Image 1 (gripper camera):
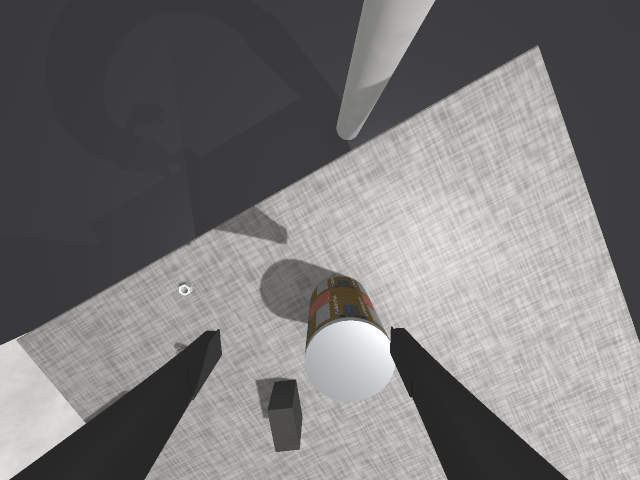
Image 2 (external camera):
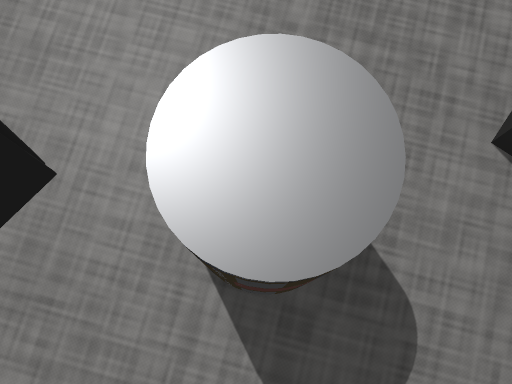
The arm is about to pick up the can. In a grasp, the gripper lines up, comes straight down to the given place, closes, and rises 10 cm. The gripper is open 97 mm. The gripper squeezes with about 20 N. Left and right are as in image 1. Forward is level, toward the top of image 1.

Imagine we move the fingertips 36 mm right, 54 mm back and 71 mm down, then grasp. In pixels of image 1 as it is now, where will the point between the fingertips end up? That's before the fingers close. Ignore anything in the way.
[350, 348]

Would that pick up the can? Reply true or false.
true
